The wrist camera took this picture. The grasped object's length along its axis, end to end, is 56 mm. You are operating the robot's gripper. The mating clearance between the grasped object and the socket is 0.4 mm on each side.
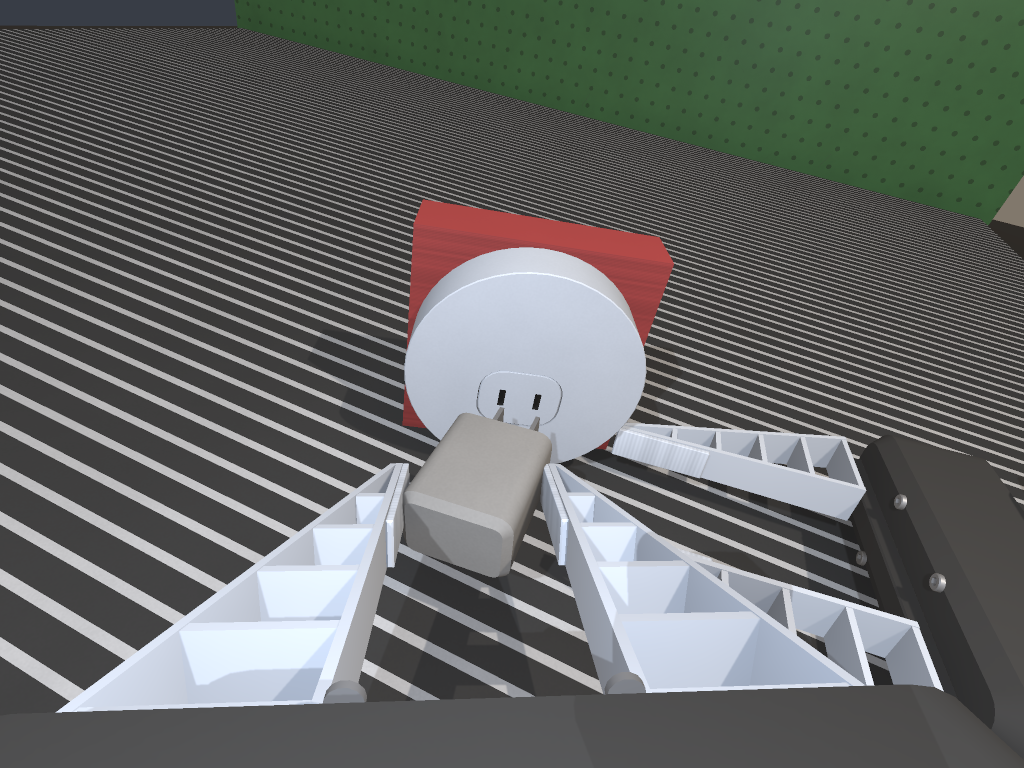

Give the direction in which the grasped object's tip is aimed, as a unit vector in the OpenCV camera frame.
[0.33, -0.52, 0.79]
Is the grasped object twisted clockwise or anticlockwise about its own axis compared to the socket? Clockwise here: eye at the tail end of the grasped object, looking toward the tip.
Anticlockwise
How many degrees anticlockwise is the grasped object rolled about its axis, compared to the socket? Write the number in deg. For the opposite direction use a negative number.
6
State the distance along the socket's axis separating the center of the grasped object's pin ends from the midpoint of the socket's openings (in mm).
10.3 mm
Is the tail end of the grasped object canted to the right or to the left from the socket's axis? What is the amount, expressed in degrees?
Left, 19 degrees
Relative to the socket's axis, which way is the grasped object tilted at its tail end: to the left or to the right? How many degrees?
Left, 19 degrees
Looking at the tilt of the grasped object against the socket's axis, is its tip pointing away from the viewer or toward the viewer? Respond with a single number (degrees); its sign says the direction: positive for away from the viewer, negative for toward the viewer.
4
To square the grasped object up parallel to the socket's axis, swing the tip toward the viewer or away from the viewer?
Toward
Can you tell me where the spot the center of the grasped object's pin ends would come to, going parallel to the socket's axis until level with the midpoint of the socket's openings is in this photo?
(519, 399)
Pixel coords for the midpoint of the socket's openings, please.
(519, 399)
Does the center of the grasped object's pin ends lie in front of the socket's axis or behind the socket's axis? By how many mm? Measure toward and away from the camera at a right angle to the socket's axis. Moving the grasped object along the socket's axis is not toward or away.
In front, 0.1 mm
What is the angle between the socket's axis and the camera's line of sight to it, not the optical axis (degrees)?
39 degrees
